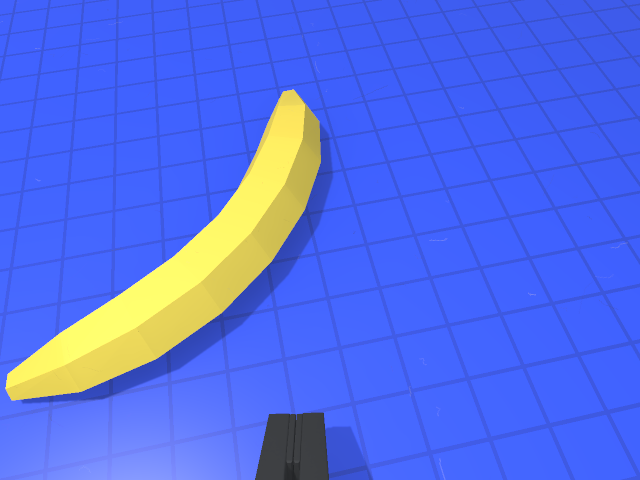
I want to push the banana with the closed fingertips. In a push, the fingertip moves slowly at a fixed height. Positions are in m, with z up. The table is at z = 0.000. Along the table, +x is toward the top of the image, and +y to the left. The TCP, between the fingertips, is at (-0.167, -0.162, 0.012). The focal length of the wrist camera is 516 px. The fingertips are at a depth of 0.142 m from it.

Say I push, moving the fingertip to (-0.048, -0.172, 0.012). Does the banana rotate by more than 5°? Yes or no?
No
